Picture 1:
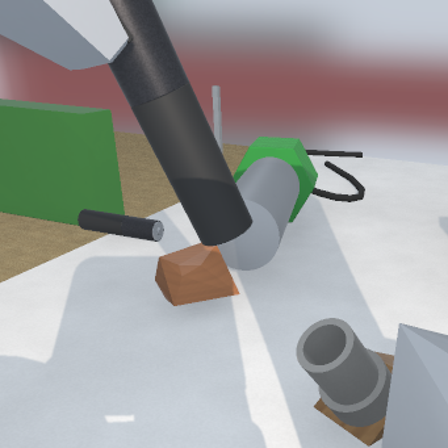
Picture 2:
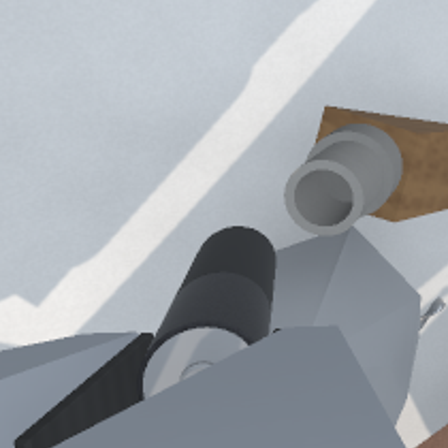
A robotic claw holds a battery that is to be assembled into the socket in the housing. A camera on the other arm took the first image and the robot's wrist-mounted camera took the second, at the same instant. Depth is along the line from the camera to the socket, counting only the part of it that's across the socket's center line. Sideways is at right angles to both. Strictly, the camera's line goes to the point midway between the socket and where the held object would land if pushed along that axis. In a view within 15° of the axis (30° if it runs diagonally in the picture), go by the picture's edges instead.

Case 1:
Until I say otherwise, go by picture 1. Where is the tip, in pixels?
(227, 232)
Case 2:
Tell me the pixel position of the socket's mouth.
(324, 344)
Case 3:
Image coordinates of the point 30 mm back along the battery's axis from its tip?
(148, 70)
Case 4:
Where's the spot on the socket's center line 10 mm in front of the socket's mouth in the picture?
(306, 322)
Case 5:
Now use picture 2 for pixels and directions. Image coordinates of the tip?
(236, 262)
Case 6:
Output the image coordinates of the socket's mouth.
(323, 198)
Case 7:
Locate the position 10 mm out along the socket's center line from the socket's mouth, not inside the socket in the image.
(307, 213)
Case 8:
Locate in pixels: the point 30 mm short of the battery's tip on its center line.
(216, 329)
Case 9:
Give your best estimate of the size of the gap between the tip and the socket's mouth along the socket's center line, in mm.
40.8 mm
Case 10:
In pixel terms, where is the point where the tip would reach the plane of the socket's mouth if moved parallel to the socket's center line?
(323, 186)
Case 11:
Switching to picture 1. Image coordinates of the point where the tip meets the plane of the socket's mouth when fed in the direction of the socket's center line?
(316, 343)
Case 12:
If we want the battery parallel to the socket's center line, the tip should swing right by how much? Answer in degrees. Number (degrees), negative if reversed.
12.3
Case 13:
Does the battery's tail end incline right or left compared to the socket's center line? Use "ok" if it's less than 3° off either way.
right
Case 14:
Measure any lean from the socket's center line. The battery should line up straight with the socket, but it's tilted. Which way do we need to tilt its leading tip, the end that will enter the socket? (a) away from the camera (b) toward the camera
a
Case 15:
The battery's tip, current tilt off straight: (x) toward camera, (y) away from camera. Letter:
x
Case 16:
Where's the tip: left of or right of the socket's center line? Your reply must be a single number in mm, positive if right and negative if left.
-1.2
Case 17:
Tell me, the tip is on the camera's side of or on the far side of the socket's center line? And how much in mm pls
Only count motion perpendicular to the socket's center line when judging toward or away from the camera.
far side, 1.9 mm
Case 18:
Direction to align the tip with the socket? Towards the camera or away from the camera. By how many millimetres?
towards, 1.9 mm
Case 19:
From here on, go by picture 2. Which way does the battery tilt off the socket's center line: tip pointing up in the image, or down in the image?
down
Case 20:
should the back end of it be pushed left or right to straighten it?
left
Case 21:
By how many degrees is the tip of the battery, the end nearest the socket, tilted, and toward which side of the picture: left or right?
18.6° to the left
